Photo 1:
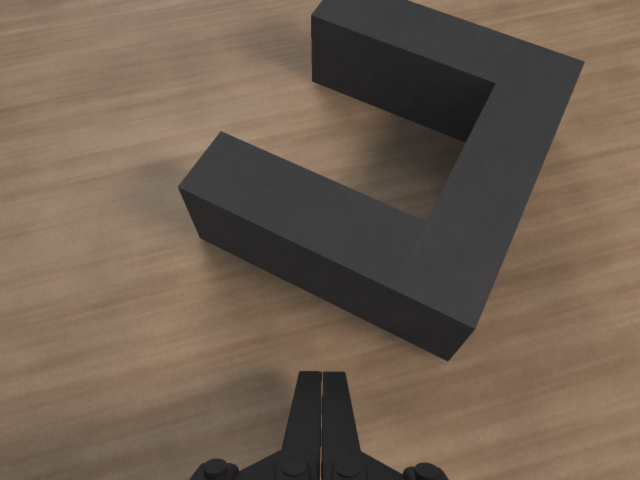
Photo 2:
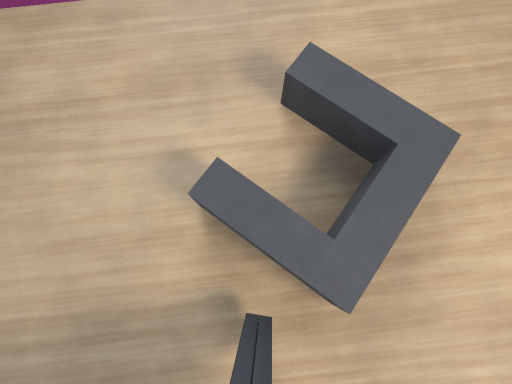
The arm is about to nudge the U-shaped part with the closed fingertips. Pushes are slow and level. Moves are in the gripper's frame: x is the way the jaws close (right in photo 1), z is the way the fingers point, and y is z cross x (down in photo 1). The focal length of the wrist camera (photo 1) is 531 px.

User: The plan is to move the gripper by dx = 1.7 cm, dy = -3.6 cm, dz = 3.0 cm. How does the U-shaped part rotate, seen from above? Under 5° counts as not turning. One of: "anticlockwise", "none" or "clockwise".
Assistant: none
